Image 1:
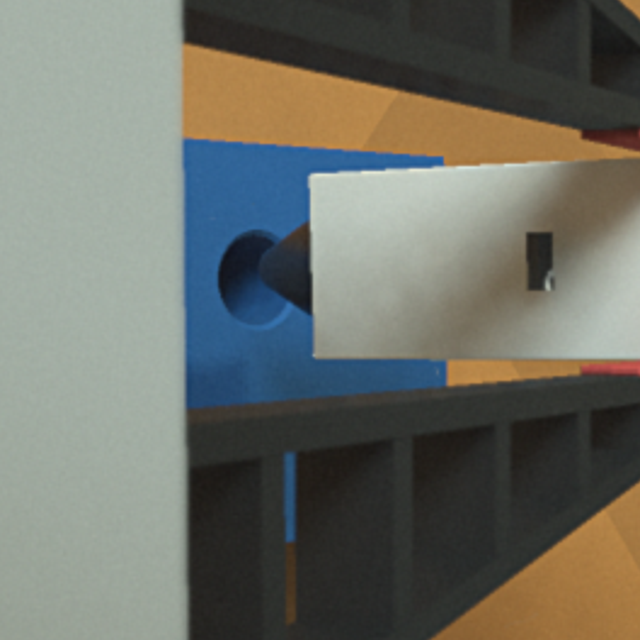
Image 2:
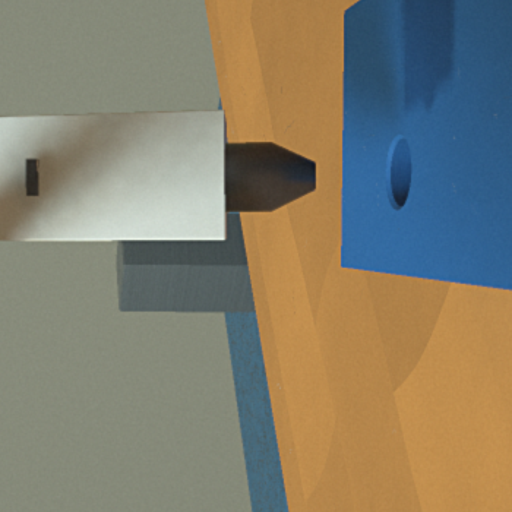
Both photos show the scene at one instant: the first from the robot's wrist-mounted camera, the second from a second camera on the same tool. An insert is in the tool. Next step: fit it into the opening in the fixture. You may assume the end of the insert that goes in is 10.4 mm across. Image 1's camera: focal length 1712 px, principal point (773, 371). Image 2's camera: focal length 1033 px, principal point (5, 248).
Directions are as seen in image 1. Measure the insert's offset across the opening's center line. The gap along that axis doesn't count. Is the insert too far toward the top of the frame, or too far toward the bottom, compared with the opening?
Too far toward the top
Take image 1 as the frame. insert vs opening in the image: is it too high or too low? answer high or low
high
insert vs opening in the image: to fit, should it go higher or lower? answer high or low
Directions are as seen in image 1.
low
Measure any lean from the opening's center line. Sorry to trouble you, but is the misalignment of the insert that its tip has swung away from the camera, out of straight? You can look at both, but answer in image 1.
No
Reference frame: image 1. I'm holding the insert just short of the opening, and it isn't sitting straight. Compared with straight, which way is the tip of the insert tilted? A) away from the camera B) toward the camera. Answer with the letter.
B
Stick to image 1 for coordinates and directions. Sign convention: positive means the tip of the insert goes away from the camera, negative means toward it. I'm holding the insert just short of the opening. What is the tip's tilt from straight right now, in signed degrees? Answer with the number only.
-11
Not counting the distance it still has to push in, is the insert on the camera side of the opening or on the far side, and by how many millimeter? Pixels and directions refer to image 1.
On the camera side, 10.5 mm.
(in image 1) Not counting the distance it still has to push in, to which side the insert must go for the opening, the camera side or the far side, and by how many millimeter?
To the far side, 10.5 mm.
